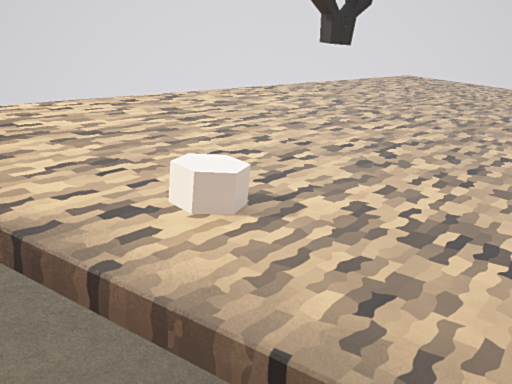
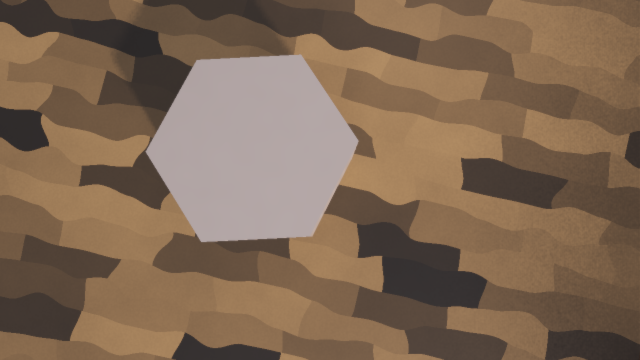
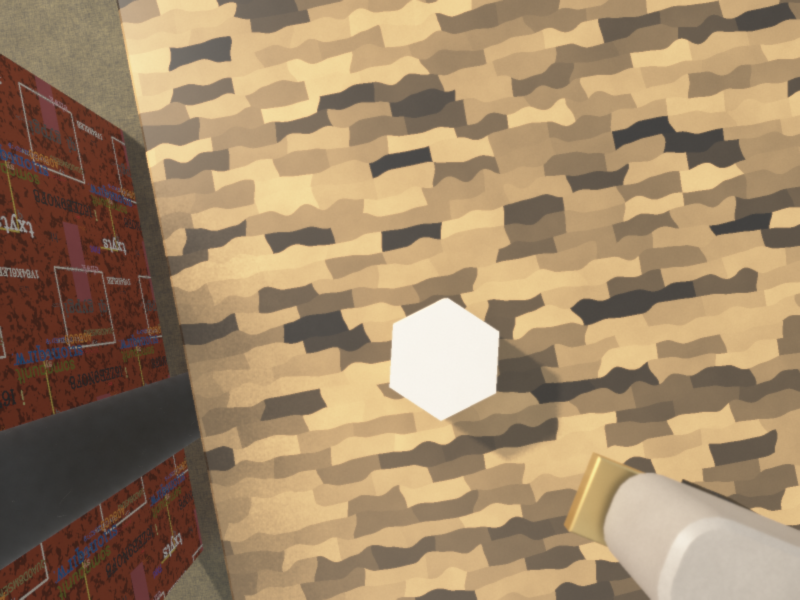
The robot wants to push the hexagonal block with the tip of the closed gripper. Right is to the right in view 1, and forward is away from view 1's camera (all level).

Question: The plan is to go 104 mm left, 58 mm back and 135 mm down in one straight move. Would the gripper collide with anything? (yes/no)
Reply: yes
